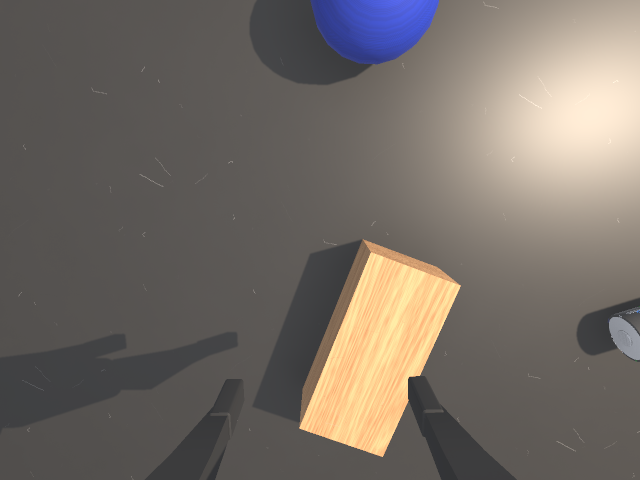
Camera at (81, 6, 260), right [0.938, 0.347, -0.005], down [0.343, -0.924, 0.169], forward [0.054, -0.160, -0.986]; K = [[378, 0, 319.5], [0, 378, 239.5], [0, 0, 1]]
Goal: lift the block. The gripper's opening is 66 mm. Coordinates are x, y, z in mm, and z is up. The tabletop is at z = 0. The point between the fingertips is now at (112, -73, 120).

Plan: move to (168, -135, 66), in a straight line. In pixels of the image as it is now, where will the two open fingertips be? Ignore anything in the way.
(322, 460) and (436, 458)

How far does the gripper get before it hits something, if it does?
All the way
